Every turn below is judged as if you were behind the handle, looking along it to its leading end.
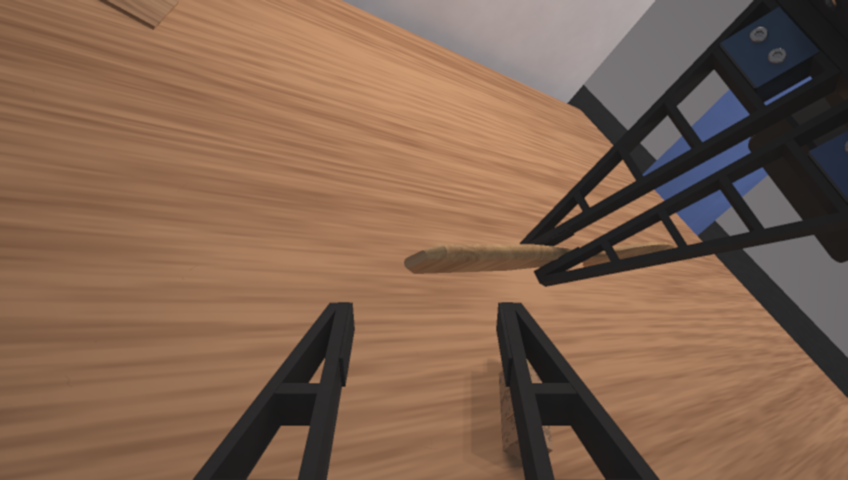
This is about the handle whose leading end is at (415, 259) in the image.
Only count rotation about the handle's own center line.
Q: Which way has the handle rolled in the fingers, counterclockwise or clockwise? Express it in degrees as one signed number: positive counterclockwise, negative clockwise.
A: 15
